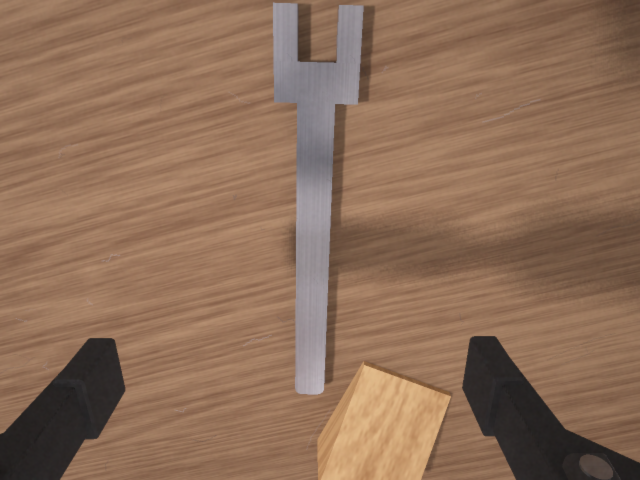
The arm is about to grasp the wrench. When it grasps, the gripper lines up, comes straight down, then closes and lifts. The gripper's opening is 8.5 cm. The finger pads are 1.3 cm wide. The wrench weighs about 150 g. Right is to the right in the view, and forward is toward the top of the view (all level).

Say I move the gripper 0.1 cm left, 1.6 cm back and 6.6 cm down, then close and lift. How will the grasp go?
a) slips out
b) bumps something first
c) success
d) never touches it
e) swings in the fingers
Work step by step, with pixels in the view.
Open fingertips: (195, 291) and (405, 290)
Their height above the table: 1.3 cm
Way in: clear.
Between the pads: nothing. They close 0.5 cm short of it.
Answer: d

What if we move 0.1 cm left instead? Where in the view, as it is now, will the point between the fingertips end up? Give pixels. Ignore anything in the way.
(290, 363)
